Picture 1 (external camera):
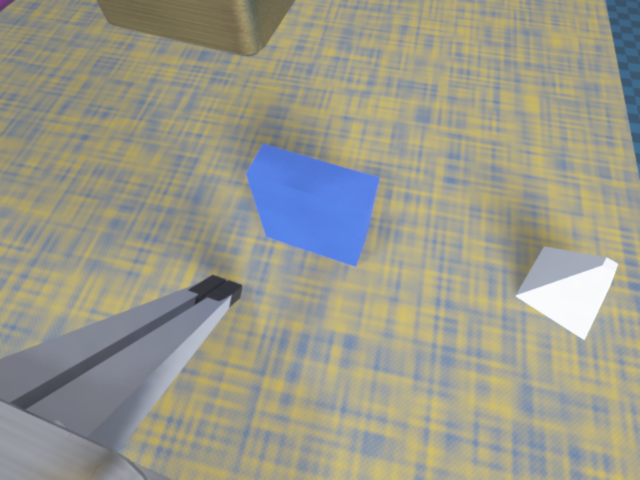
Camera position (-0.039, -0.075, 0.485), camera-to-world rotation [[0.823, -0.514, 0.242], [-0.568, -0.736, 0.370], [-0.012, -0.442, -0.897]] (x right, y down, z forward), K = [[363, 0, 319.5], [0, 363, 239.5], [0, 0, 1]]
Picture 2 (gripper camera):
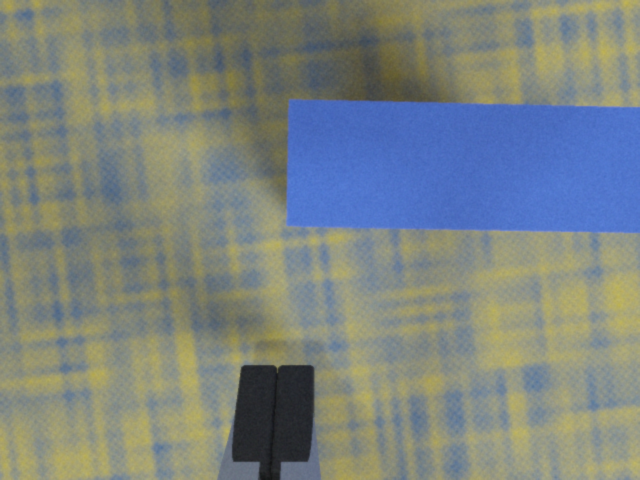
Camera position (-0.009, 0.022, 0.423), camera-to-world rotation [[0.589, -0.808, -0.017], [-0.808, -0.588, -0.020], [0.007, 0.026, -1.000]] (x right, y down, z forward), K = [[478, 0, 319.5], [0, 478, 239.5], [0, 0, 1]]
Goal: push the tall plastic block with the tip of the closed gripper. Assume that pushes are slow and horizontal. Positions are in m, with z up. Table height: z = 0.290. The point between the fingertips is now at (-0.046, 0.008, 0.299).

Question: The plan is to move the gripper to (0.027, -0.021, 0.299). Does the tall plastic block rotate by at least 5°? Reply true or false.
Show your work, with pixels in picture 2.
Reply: The push goes from (278, 373) to (534, 212).
In picture 2, it goes mostly right.
The center of mass is at (430, 185). Projected to the push's height, it's at (409, 193).
The push's line passes below the center of mass.
Pushing right, below the center of mass, turns it counterclockwise.
Answer: true

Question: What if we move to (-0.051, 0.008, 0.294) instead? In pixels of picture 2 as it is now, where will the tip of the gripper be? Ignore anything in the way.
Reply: (268, 383)
